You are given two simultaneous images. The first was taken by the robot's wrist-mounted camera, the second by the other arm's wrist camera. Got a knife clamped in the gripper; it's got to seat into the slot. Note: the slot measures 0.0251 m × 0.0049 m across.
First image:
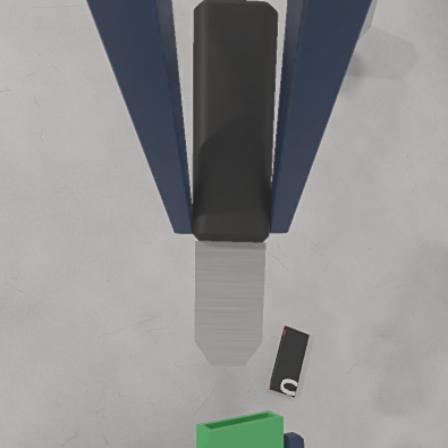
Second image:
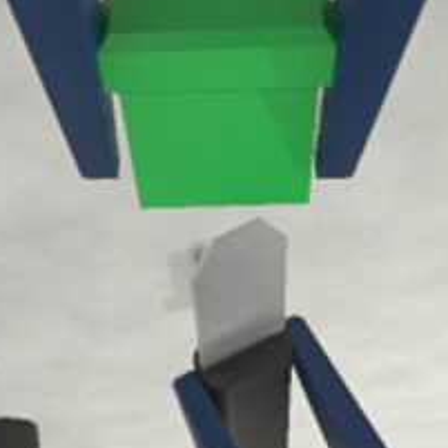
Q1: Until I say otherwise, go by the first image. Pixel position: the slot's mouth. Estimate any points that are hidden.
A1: [240, 420]
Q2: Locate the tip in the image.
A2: [227, 365]
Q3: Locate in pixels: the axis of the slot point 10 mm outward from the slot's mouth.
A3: [240, 390]
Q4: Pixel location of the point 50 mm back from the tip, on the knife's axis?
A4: [231, 208]
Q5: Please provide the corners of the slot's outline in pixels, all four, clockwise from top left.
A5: [203, 424], [267, 412], [275, 416], [210, 429]
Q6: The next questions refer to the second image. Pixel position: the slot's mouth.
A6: [224, 187]
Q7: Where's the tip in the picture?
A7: [237, 229]
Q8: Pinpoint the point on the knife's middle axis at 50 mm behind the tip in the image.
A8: [243, 369]
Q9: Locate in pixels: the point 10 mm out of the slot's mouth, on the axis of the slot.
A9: [226, 224]
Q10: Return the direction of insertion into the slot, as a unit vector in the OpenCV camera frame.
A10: [-0.04, -0.46, -0.89]
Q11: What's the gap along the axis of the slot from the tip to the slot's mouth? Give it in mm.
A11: 18 mm
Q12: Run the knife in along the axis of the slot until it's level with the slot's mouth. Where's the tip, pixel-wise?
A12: [235, 164]
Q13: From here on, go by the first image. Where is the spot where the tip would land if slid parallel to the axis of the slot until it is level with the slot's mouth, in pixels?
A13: [228, 417]
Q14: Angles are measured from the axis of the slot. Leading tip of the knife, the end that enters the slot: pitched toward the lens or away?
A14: Away
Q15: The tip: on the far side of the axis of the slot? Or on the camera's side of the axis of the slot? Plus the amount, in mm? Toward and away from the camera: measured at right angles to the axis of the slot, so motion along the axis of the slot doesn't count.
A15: far side, 3 mm
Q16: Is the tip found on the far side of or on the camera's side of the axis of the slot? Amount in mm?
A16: far side, 3 mm
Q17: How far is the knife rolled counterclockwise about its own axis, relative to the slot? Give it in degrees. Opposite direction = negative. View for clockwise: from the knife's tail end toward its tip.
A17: -30
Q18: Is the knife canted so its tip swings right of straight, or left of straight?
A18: Left
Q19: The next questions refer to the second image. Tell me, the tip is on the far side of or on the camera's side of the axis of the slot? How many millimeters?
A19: far side, 5 mm
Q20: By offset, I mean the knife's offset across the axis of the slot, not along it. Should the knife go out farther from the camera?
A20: No
